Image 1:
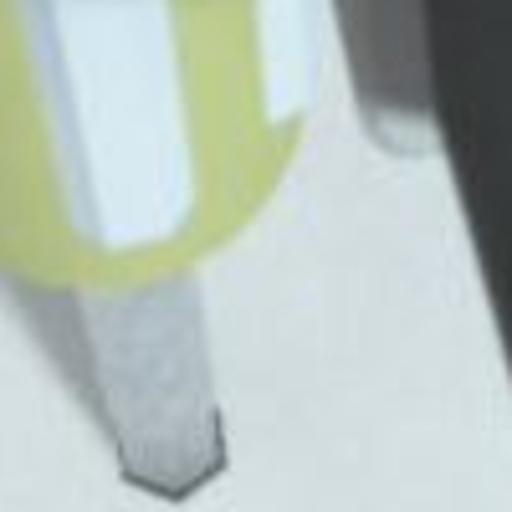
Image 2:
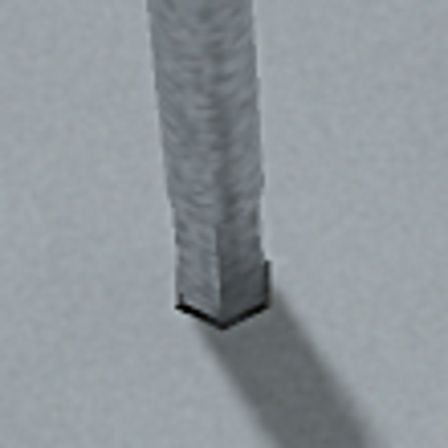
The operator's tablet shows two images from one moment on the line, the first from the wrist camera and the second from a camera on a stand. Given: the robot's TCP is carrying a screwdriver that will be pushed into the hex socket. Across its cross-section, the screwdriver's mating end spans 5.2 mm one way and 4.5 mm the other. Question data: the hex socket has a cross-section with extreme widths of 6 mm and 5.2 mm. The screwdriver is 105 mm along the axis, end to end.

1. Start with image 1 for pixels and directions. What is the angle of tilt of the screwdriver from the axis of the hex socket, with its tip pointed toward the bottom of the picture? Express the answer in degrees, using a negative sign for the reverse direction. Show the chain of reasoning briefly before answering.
Tip at (170, 442)
50 mm back along its center line: (96, 82)
If it were straight, that would be at (97, 88)
The difference has a component of 6.1 px toward the top of the picture
At about 26.11 px/mm, that's 6.1 / 26.11 = 0.2 mm
Its rear end leans asin(0.2 / 50) = 0° that way
=> 0
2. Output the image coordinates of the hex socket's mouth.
(171, 444)
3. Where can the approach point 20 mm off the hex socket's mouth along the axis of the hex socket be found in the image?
(146, 327)
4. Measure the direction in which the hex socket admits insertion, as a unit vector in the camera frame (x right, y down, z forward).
[0.05, 0.42, 0.91]
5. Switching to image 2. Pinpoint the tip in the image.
(223, 284)
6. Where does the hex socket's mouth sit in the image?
(223, 285)
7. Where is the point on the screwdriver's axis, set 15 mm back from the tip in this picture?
(210, 129)
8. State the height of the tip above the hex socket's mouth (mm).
0.2
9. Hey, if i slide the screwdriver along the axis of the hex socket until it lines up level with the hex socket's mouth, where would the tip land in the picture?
(223, 286)
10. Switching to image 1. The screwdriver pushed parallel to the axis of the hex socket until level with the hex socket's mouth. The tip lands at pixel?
(170, 442)
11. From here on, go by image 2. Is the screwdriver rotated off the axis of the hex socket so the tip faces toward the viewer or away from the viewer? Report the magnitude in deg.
0°
